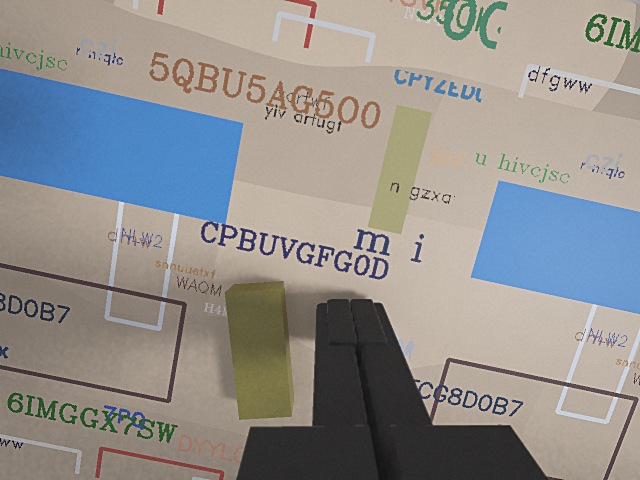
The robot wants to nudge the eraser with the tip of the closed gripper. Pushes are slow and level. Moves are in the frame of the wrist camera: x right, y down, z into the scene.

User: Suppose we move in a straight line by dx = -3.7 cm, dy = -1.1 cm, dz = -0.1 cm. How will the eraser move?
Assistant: It slides, and turns counterclockwise by about 40° (seen from above).

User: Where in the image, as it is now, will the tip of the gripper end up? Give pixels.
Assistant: (254, 295)

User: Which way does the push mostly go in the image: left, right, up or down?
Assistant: left

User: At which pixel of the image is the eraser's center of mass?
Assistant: (262, 349)

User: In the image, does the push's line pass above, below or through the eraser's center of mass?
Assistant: Above it
